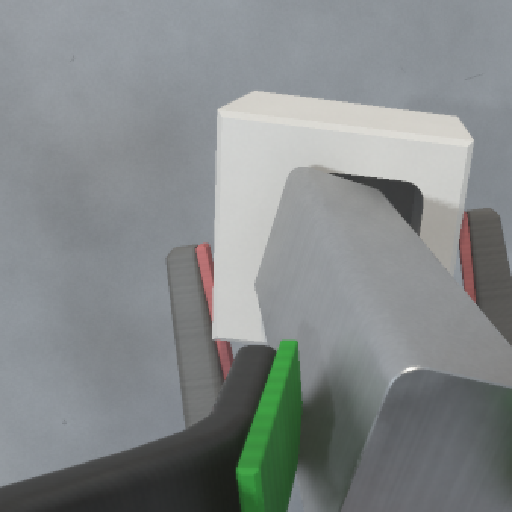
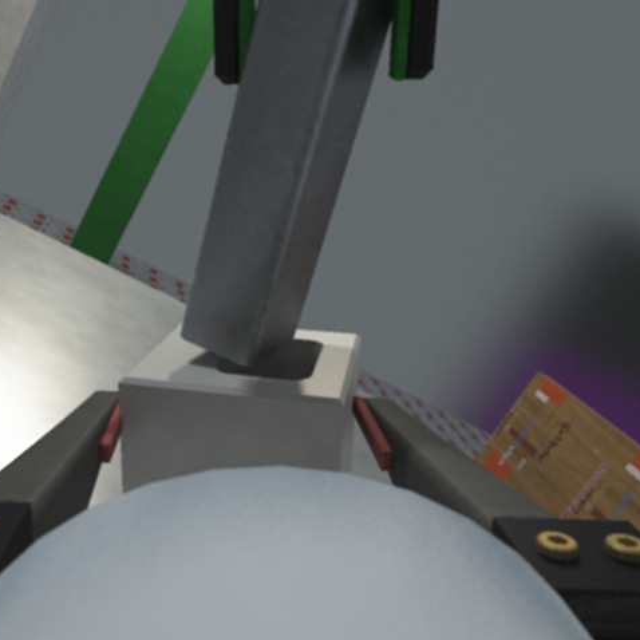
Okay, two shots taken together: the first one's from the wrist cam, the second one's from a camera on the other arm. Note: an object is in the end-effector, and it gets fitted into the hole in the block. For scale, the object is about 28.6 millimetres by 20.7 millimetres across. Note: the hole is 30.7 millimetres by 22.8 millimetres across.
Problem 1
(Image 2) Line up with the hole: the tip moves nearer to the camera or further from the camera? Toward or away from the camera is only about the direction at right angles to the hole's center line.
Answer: nearer
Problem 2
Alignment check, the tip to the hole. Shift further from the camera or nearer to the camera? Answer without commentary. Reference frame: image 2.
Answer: nearer
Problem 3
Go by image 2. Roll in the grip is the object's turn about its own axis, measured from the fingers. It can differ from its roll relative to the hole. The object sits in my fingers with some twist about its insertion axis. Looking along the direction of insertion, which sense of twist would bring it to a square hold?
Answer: Counterclockwise
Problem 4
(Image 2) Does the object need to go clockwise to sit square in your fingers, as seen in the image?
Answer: No
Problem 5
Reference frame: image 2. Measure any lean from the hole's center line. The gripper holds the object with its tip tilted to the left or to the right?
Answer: The tip is tilted to the left.
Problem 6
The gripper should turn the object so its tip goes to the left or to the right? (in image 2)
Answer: So the tip goes to the right.
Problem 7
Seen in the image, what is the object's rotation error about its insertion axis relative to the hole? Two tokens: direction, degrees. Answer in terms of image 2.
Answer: clockwise 14
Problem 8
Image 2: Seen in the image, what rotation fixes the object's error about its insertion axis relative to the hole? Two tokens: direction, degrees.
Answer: anticlockwise 14
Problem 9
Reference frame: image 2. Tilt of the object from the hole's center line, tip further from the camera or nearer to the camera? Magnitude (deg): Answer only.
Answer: further, 5 degrees
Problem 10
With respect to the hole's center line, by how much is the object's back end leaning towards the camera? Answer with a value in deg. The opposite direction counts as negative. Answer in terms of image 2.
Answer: +5
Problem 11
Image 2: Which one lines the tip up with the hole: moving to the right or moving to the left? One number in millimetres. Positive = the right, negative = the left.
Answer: +8
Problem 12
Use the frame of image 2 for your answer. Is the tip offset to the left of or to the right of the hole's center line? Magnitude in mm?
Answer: left, 8 mm
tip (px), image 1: (319, 244)
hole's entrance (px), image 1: (363, 250)
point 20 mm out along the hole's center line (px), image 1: (358, 279)
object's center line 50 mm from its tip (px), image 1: (371, 352)
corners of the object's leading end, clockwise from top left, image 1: (291, 161), (389, 192), (344, 317), (250, 294)
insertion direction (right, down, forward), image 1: [-0.02, -0.39, 0.92]
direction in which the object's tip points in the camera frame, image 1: [-0.26, -0.44, 0.86]
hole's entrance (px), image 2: (272, 355)
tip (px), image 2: (238, 337)
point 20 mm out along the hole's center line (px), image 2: (274, 276)
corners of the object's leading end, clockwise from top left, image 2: (174, 336), (229, 310), (297, 338), (249, 370)
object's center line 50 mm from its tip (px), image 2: (292, 137)
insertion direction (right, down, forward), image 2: [0.00, 0.95, 0.32]
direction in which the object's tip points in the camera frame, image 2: [-0.22, 0.89, 0.41]
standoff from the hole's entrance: 4 mm
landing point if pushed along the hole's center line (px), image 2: (238, 351)
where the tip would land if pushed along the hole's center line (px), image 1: (321, 239)
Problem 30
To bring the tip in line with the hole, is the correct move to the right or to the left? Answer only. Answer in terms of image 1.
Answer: right
